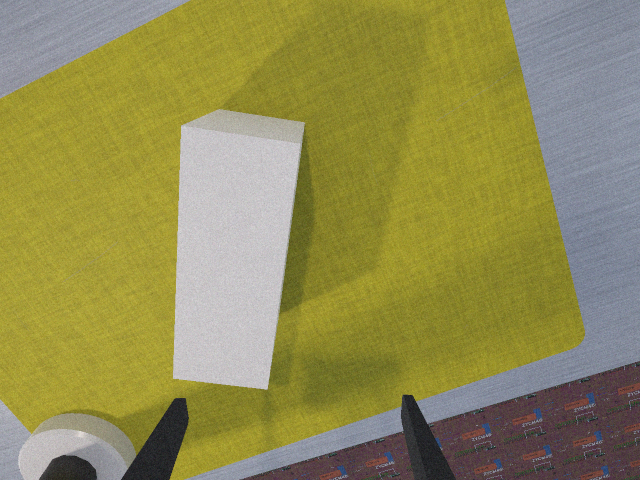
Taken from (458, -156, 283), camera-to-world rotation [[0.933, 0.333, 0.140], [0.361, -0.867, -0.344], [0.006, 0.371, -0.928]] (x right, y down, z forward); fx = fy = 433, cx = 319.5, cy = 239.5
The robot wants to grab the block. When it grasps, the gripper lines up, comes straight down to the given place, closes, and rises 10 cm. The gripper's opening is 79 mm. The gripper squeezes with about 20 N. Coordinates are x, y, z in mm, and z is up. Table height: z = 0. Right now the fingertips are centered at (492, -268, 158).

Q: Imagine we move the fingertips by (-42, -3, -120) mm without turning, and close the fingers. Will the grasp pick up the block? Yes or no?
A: Yes
